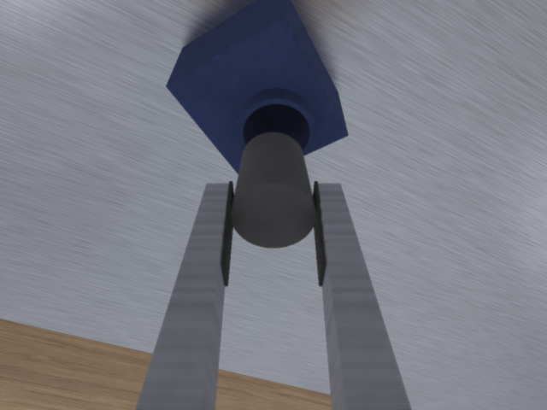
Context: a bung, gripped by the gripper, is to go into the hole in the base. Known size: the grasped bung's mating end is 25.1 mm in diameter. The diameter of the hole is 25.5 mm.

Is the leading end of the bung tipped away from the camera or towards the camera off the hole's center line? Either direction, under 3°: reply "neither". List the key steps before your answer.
Leading end at (272,159)
30 mm back along its center line: (273,209)
If it were straight, that would be at (272,215)
The difference has a component of 5.3 px towards the camera
At about 2.24 px/mm, that's 5.3 / 2.24 = 2.4 mm
Its back end leans asin(2.4 / 30) = 5° that way, so its leading end points away from the camera
Answer: away
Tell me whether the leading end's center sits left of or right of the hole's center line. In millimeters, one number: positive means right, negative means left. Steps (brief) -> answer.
Leading end at (272,159), hole at (276,134)
Gap along the axis ≈ 7.7 mm
Pushed straight in, it lands at (273,147)
Its miss has a component of 3.3 px left
Scale that way ≈ 2.59 px/mm
Offset = 3.3 / 2.59 = 1.3 mm
Answer: -1.3
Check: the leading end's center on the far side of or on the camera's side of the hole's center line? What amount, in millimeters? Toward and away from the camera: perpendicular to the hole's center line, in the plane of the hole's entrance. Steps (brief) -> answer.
Leading end at (272,159), hole at (276,134)
Gap along the axis ≈ 7.7 mm
Pushed straight in, it lands at (273,147)
Its miss has a component of 13.7 px away from the camera
Scale that way ≈ 2.17 px/mm
Offset = 13.7 / 2.17 = 6.3 mm
Answer: far side, 6.3 mm
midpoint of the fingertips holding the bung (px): (273,193)
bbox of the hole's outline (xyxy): [243, 104, 309, 160]
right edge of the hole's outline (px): (309,134)
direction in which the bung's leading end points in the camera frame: [-0.01, -0.62, 0.78]
